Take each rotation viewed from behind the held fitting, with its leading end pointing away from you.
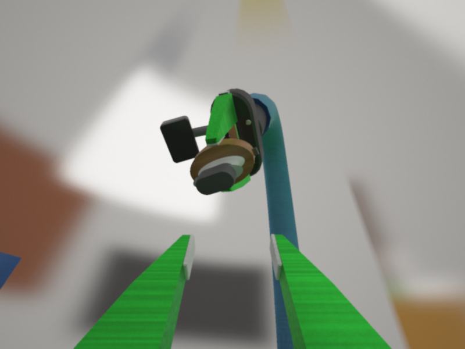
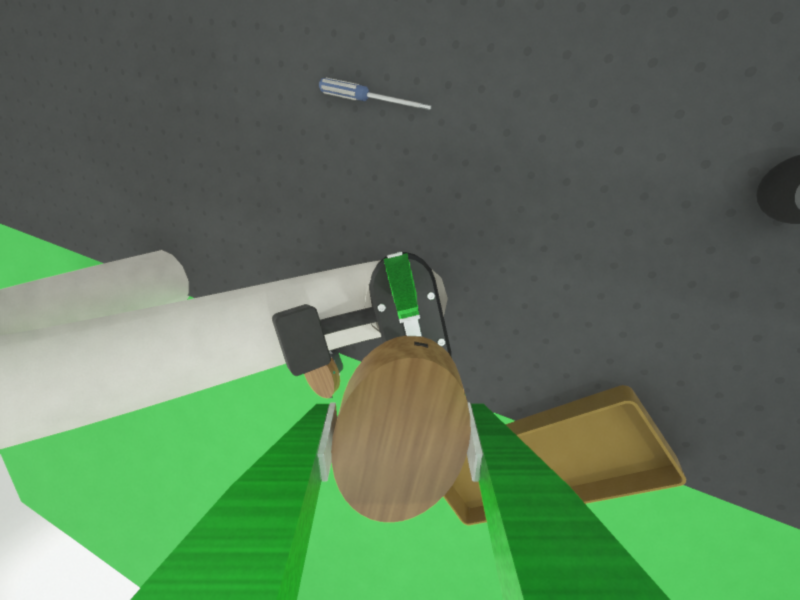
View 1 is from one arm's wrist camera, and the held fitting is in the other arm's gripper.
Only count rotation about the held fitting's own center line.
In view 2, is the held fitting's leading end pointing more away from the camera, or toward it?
Away
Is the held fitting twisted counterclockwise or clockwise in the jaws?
Clockwise
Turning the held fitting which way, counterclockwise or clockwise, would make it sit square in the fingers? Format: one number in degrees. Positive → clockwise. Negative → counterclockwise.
-12
